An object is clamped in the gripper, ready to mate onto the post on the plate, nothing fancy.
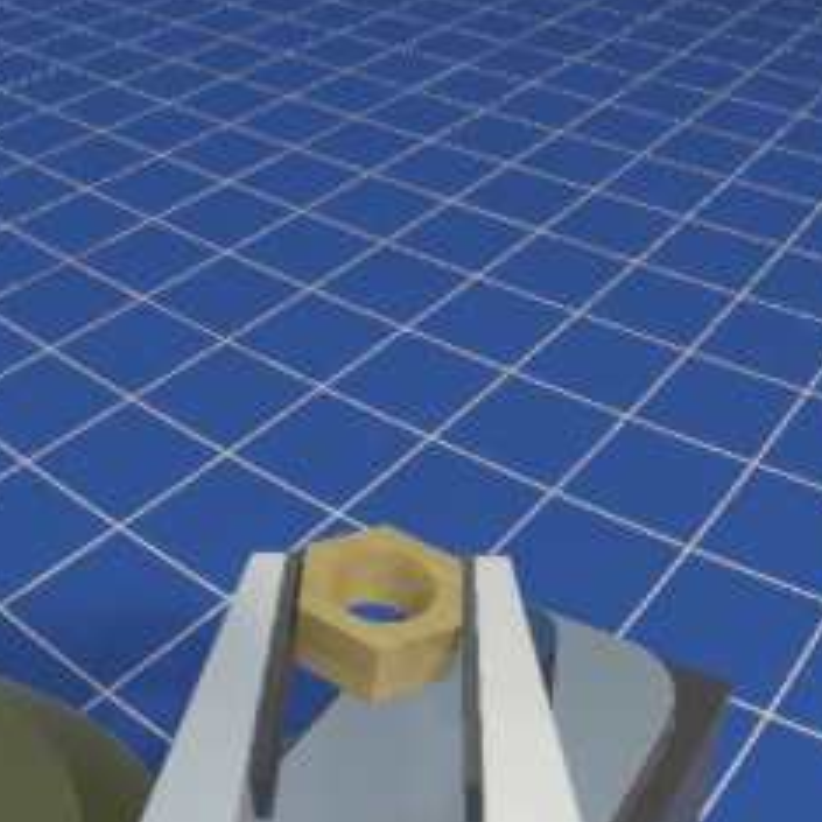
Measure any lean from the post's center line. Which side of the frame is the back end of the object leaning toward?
Right

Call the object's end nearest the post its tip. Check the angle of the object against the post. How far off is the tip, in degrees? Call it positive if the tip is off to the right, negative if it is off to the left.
-8°

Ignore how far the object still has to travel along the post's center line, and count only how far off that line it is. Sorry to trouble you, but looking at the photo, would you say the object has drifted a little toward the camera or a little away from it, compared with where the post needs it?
toward

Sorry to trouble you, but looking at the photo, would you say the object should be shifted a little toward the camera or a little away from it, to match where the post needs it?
away

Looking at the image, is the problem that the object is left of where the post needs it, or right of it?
It's left of it.

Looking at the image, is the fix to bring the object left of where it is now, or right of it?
The fix is to bring it right.
